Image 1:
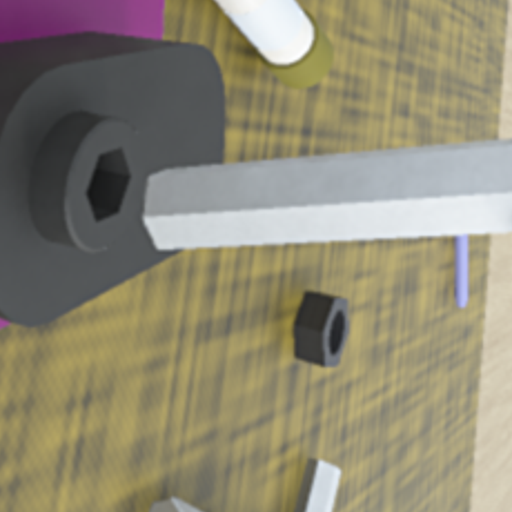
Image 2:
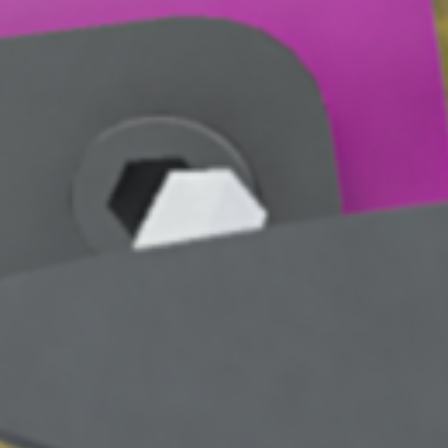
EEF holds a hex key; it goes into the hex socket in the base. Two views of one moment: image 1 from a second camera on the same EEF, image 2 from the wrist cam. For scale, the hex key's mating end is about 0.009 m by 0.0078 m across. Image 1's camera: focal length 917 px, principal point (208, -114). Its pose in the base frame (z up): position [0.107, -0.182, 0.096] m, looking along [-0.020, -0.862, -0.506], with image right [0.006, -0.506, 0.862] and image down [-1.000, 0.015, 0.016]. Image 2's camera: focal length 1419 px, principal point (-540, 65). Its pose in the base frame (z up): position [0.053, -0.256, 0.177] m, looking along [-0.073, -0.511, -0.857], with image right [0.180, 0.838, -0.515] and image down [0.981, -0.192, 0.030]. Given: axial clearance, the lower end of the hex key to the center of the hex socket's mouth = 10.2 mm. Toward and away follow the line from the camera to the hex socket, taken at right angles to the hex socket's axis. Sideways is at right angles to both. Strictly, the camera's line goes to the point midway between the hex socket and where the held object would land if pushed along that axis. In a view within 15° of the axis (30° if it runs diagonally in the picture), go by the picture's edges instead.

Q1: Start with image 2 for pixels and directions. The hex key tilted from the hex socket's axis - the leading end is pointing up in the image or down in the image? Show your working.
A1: Leading end at (206, 212)
10 mm back along its center line: (189, 255)
If it were straight, that would be at (198, 227)
The difference has a component of 29.1 px down in the image
At about 12.42 px/mm, that's 29.1 / 12.42 = 2.3 mm
Its rear end leans asin(2.3 / 10) = 13° that way, so its leading end points up in the image
Final answer: Up
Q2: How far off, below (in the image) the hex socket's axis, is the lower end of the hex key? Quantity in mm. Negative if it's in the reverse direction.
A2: -0.5
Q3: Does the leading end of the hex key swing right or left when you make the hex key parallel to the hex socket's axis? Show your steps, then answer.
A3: Leading end at (206, 212)
10 mm back along its center line: (189, 255)
If it were straight, that would be at (198, 227)
The difference has a component of 9.1 px left
At about 14.05 px/mm, that's 9.1 / 14.05 = 0.6 mm
Its rear end leans asin(0.6 / 10) = 3° that way, so its leading end points right
Final answer: Left
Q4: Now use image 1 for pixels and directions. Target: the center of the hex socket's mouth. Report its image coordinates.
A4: (109, 184)
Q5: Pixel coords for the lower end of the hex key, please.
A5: (158, 208)
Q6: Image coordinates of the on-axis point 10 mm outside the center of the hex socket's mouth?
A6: (178, 199)
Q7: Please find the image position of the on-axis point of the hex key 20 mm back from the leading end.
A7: (327, 196)
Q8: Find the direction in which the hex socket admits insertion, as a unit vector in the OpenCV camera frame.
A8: [-0.86, -0.02, 0.51]
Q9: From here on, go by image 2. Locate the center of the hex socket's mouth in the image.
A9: (159, 201)
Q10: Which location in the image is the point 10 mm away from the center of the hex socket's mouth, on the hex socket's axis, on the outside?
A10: (149, 214)
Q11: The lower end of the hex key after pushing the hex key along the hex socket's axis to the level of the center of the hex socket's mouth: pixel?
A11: (214, 199)
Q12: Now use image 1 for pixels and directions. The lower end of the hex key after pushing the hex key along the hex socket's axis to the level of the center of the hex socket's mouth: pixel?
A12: (86, 191)
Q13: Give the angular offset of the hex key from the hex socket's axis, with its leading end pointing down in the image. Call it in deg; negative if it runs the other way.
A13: 14
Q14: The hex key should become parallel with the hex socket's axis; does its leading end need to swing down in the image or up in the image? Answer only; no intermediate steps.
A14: Up
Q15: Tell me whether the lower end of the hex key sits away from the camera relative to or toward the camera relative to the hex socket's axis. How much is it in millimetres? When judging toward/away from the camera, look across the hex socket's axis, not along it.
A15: 4.3 mm toward
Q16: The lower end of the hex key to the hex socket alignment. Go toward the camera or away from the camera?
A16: Away
